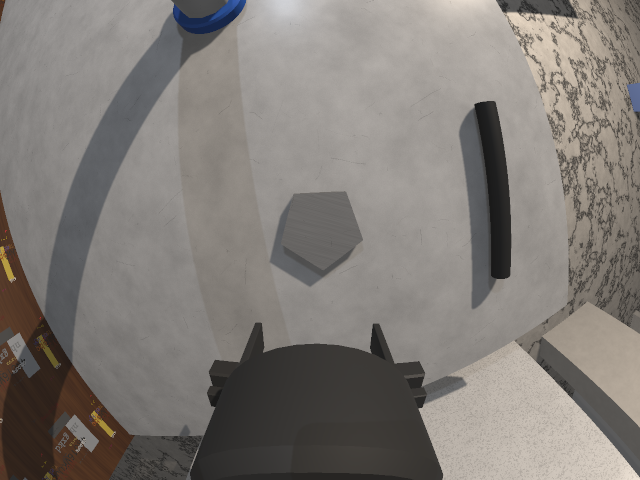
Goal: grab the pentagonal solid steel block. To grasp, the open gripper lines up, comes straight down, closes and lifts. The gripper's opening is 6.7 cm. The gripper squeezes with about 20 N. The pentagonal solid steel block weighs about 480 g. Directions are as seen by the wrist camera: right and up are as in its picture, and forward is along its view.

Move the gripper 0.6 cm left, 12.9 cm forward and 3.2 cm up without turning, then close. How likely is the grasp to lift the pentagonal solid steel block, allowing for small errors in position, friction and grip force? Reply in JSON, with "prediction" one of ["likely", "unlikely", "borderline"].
{"prediction": "unlikely"}

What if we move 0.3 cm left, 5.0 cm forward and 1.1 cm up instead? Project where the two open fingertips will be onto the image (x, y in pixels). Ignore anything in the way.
(272, 300) and (356, 301)

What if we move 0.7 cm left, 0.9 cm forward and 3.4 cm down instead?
(259, 373) and (356, 375)

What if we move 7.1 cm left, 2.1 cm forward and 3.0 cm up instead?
(176, 278) and (262, 283)

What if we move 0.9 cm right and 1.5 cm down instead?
(278, 357) and (383, 356)
